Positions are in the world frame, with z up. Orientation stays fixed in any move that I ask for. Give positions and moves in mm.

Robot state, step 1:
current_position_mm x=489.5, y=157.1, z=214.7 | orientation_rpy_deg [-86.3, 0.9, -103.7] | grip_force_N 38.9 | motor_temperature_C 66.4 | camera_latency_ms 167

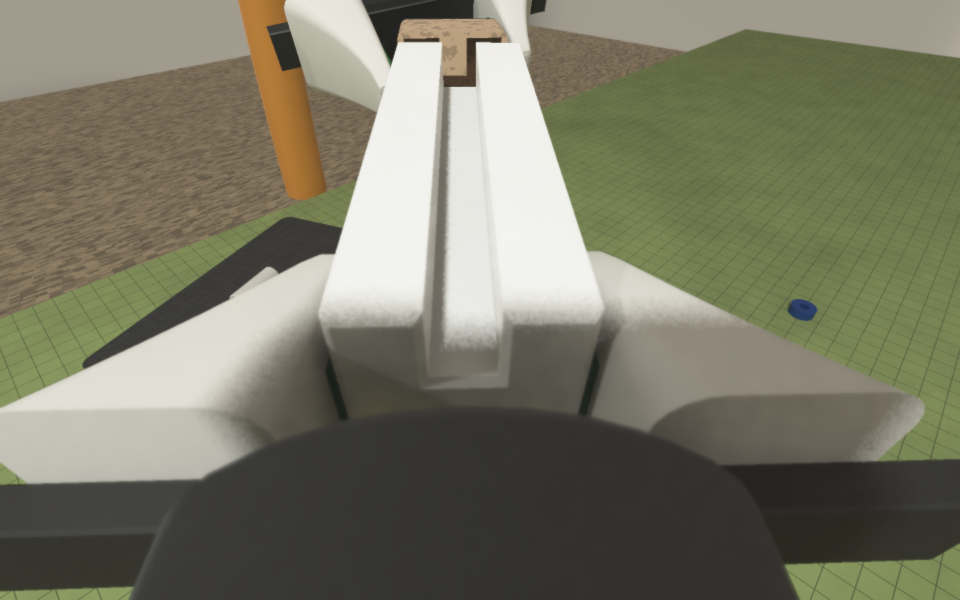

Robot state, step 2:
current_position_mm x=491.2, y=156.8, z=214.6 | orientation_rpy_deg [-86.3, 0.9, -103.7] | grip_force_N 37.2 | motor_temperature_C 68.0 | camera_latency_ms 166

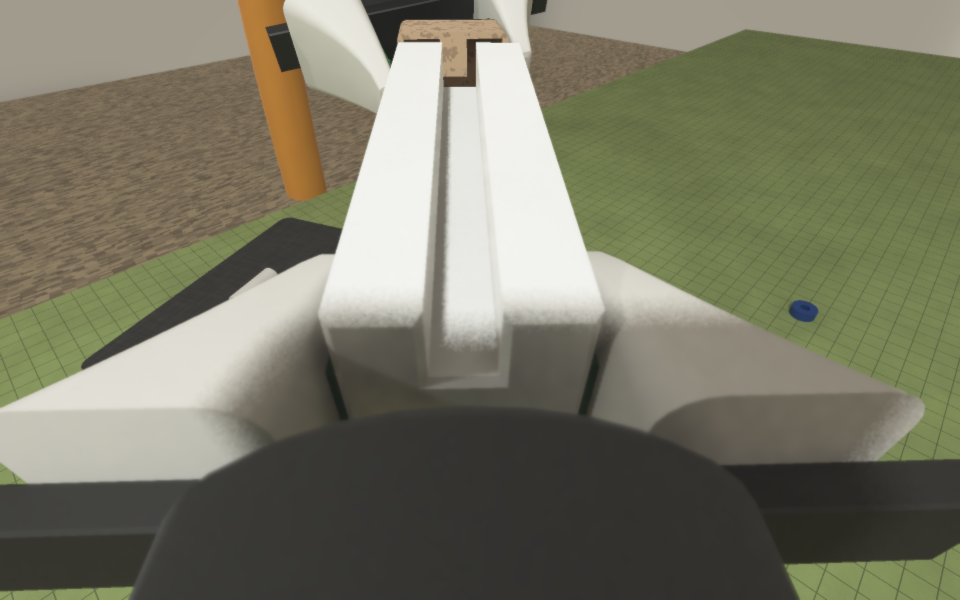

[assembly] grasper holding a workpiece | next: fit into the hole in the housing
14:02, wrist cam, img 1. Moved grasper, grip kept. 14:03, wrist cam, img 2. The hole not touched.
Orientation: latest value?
[-86.3, 0.9, -103.7]
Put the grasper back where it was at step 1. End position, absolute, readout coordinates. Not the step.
x=489.5, y=157.1, z=214.7
